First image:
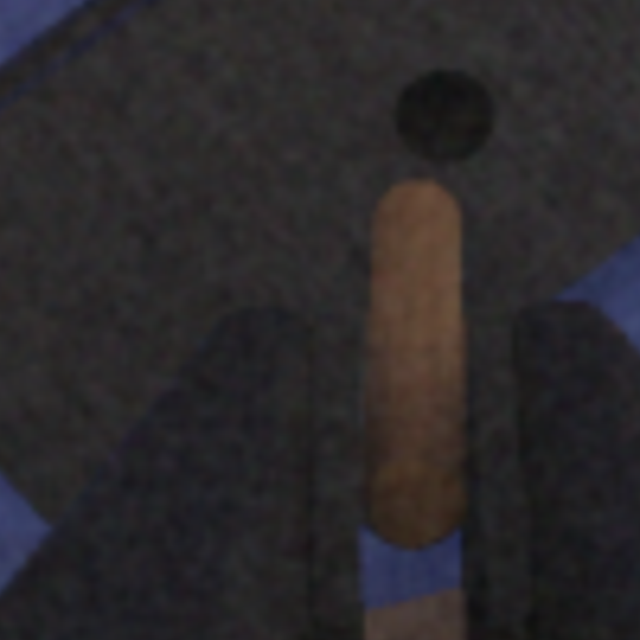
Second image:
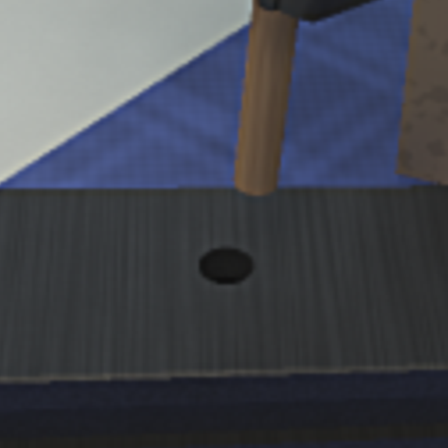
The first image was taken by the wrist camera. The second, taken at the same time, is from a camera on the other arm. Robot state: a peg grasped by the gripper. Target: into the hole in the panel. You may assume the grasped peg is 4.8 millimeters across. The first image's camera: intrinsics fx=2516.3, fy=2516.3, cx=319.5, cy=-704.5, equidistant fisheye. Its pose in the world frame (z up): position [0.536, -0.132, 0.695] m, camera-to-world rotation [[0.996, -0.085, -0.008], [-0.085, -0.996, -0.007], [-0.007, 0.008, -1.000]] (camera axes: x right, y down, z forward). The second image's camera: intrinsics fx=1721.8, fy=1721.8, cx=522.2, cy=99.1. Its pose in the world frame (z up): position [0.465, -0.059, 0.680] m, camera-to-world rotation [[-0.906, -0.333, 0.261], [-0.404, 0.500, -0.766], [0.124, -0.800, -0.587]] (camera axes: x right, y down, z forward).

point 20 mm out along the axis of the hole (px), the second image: [230, 122]
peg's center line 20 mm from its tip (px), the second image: [273, 31]
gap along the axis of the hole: 11 mm
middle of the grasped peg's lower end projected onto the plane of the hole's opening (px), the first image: [411, 148]
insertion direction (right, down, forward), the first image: [0.01, -0.01, 1.00]
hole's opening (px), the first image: [445, 116]
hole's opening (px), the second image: [226, 265]
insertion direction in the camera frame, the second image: [-0.12, 0.80, 0.59]
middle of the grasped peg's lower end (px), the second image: [255, 185]
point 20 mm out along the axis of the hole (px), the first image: [460, 238]

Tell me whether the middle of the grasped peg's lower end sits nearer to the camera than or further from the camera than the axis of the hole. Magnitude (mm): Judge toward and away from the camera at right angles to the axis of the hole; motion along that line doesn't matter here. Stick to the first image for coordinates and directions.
further, 2 mm

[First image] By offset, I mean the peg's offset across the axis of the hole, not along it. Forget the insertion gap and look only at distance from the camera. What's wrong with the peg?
Too far from the camera.
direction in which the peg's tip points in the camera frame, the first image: [0.04, -0.06, 1.00]

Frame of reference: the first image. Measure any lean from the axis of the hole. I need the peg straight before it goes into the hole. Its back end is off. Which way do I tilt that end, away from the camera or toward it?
Toward the camera.

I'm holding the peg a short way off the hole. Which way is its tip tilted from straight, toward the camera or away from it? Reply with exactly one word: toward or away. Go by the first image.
toward

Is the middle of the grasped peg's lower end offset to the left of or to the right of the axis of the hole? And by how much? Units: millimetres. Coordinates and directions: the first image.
left, 2 mm
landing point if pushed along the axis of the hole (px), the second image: [251, 262]
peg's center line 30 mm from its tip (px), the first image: [413, 479]
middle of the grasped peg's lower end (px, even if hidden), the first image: [417, 214]
